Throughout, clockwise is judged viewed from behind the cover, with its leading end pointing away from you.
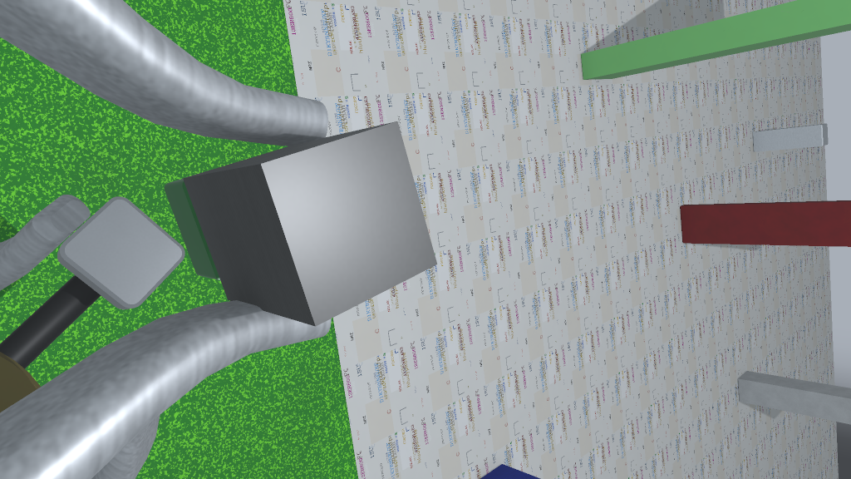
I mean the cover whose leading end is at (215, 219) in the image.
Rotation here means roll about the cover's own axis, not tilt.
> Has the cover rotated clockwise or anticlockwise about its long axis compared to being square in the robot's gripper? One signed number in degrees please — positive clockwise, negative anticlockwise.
-19
